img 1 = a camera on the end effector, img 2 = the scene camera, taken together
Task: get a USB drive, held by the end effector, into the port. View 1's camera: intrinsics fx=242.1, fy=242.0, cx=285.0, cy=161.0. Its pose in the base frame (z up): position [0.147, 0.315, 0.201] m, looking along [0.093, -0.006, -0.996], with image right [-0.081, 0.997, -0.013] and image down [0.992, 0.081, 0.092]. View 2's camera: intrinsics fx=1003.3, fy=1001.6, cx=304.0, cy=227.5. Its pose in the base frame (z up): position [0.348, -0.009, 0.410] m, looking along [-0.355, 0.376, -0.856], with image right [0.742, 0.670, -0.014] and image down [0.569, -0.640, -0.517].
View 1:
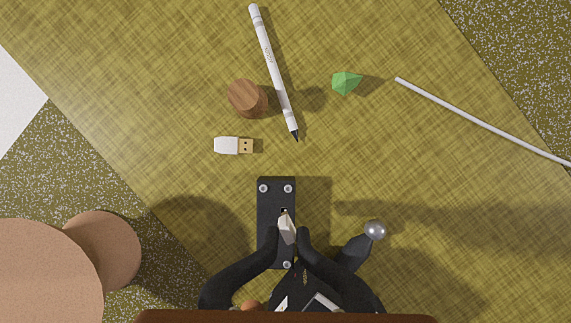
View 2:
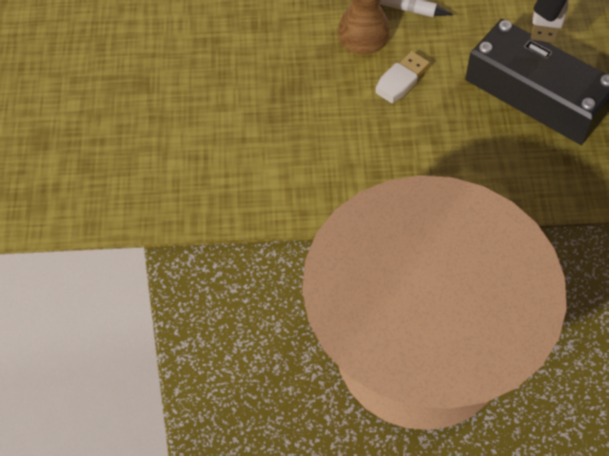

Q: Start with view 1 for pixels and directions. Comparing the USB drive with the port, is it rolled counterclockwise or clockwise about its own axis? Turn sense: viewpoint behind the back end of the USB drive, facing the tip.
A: counterclockwise
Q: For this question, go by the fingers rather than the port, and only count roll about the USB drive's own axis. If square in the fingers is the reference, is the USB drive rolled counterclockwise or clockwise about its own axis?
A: counterclockwise
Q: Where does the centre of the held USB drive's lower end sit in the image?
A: (287, 218)
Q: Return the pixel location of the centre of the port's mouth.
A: (284, 216)
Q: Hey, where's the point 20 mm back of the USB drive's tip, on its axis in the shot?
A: (287, 229)
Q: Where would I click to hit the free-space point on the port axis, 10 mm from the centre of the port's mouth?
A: (283, 220)
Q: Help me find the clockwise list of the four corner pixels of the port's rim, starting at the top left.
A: (280, 207), (287, 208), (287, 224), (280, 224)
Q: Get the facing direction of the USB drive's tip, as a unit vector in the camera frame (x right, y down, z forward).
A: [0.01, -0.09, 1.00]
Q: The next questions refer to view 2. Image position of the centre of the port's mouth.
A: (538, 49)
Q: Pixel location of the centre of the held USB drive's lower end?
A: (543, 37)
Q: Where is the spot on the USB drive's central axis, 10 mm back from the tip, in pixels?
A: (547, 24)
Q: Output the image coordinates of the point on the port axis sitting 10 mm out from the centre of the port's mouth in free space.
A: (541, 35)
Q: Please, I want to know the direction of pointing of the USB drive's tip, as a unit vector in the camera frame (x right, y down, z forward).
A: [0.01, 0.52, 0.86]
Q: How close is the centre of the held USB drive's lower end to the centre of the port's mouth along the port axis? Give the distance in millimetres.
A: 6.3 mm
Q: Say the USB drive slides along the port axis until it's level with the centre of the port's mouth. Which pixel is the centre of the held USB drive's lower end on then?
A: (540, 46)
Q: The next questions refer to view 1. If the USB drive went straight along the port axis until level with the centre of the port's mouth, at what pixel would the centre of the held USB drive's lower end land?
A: (287, 216)
